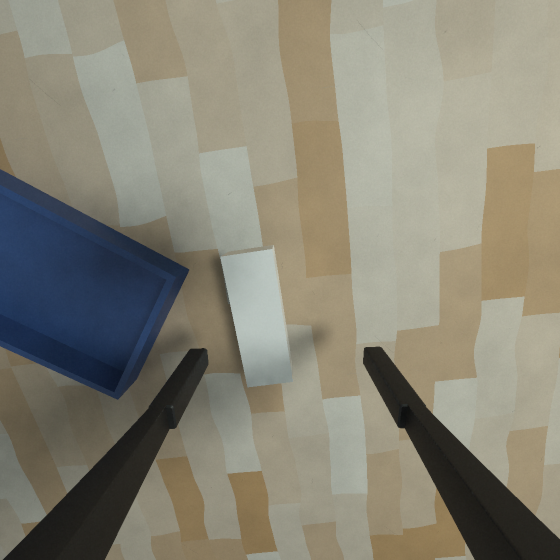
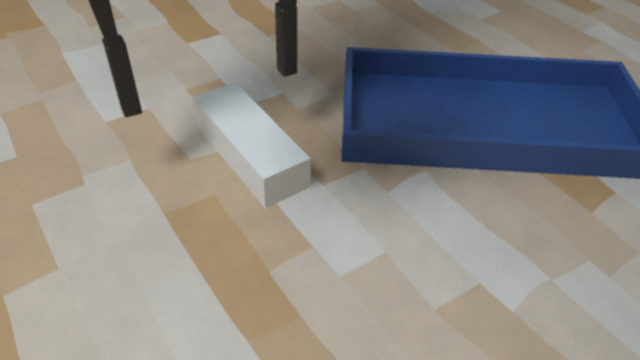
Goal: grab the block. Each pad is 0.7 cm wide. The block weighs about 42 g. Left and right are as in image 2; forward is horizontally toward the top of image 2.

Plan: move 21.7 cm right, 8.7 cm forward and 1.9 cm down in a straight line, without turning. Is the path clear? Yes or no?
Yes
